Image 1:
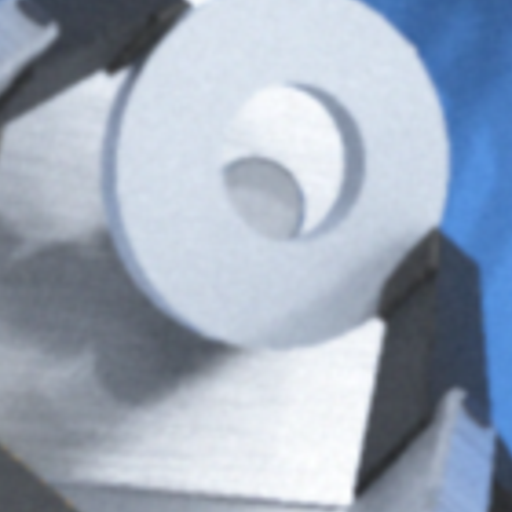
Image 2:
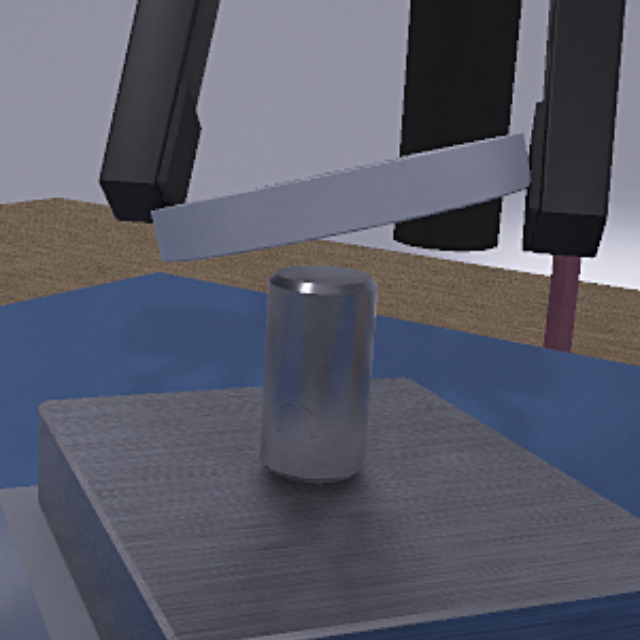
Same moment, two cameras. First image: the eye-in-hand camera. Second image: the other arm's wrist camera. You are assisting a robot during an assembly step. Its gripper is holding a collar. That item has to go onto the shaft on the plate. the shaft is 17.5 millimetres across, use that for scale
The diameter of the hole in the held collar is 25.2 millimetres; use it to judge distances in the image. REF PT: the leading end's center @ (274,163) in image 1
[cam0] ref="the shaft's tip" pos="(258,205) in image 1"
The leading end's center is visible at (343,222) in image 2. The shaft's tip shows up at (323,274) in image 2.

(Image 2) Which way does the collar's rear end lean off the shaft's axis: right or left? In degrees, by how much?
15 degrees left
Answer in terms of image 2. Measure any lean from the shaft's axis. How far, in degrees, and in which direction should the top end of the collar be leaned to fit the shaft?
15° to the right
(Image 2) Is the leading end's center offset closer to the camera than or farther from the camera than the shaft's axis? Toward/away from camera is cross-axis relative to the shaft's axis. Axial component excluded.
closer
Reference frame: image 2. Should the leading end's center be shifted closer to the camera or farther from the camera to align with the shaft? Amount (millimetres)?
4.1 mm farther
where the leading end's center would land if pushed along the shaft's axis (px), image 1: (259,176)
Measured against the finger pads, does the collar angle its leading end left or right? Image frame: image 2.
right
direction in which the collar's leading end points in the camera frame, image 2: [0.21, 0.97, 0.11]
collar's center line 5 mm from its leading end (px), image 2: (337,190)
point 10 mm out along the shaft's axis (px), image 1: (275,191)
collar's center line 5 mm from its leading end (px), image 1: (288,162)
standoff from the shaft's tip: 9.2 mm
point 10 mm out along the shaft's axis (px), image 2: (327,212)
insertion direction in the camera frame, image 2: [-0.04, 0.97, 0.23]
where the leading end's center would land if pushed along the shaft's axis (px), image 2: (339,280)
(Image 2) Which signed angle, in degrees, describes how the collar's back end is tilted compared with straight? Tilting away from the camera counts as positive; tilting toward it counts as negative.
+6°
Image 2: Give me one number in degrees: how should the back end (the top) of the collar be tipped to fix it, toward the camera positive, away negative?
+6°
